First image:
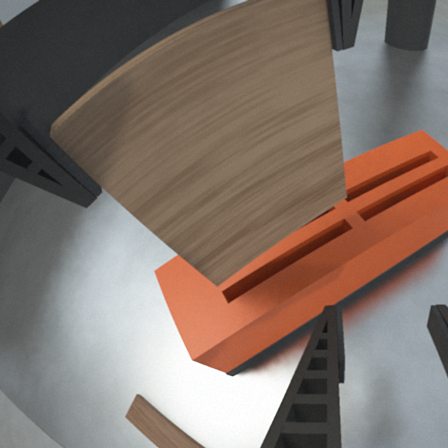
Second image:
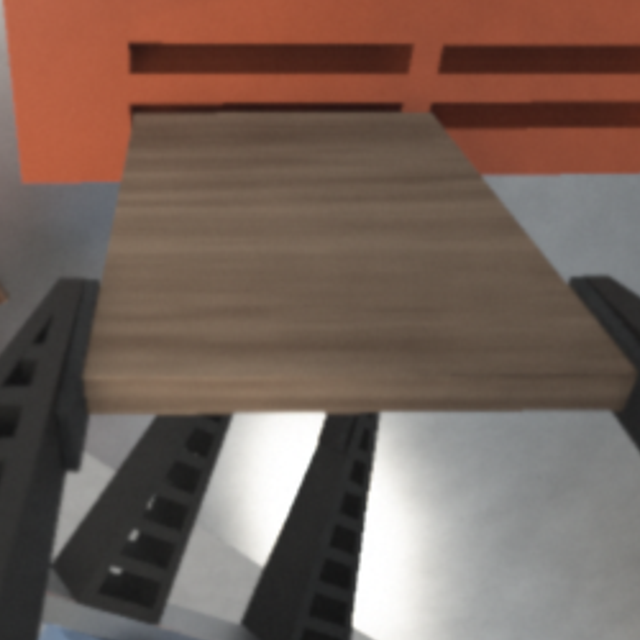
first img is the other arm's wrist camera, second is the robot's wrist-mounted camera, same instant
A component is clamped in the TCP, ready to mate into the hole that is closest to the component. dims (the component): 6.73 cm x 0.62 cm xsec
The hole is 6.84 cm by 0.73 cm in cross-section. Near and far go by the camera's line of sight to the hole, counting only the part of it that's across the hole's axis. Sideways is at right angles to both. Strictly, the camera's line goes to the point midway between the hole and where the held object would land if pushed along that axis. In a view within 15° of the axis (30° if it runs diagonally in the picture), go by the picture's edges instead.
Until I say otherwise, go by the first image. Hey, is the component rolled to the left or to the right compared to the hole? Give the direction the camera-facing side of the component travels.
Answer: Right
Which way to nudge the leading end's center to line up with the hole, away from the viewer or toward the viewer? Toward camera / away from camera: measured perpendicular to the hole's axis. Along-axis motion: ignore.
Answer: Toward
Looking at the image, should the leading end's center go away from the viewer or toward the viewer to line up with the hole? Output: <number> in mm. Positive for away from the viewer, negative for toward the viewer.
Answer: -4
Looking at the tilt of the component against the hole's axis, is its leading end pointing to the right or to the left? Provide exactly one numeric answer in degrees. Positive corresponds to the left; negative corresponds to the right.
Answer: -5.3
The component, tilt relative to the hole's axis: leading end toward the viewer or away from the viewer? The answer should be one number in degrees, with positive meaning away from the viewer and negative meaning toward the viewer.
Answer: +1.3
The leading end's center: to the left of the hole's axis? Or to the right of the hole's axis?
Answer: Left
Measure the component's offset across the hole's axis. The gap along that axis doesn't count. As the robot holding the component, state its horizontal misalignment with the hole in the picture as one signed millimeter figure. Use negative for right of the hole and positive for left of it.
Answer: +1 mm
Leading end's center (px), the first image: (279, 235)
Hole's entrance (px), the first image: (288, 258)
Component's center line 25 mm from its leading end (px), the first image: (261, 200)
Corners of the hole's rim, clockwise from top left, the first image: (221, 291), (344, 218), (353, 228), (228, 303)
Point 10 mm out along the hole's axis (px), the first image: (284, 247)
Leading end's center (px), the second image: (282, 125)
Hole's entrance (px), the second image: (268, 116)
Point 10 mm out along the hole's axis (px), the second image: (276, 132)
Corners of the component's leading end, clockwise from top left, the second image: (134, 113), (431, 112), (426, 137), (135, 138)
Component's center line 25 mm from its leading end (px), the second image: (295, 171)
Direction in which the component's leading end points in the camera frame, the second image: [-0.01, -0.52, 0.85]
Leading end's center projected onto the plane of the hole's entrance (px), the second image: (270, 102)
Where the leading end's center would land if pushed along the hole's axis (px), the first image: (284, 252)
